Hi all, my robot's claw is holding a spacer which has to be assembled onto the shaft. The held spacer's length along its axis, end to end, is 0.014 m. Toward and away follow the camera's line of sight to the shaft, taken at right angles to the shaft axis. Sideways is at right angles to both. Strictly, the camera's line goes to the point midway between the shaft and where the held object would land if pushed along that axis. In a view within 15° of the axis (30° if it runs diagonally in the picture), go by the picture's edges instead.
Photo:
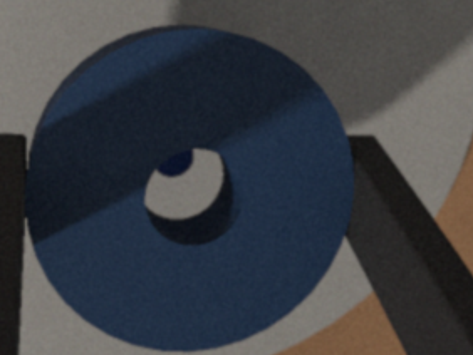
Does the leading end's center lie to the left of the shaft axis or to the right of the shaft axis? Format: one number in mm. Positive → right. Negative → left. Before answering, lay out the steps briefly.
Leading end at (178, 175), shaft at (173, 157)
Gap along the axis ≈ 5.7 mm
Pushed straight on, it lands at (172, 162)
Its miss has a component of 2.7 px left
Scale that way ≈ 6.21 px/mm
Offset = 2.7 / 6.21 = 0.4 mm
Answer: -0.4
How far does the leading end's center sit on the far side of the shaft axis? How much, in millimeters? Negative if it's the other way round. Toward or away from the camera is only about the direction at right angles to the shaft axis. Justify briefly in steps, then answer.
Leading end at (178, 175), shaft at (173, 157)
Gap along the axis ≈ 5.7 mm
Pushed straight on, it lands at (172, 162)
Its miss has a component of 4.1 px to the far side
Scale that way ≈ 5.67 px/mm
Offset = 4.1 / 5.67 = 0.7 mm
Answer: 0.7
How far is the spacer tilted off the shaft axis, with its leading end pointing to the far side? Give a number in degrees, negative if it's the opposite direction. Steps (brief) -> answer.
If it were straight, the spacer would be seen about 24° from end-on
It's seen about 16° from end-on
Its rear end leans 24 - 16 = 8° to the near side, so its leading end points to the far side
Answer: 8
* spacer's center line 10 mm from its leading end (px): (189, 190)
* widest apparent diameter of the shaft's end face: 42 px
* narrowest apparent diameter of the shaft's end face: 38 px
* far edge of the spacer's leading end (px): (239, 298)
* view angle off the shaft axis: 23 degrees
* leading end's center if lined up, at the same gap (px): (179, 170)
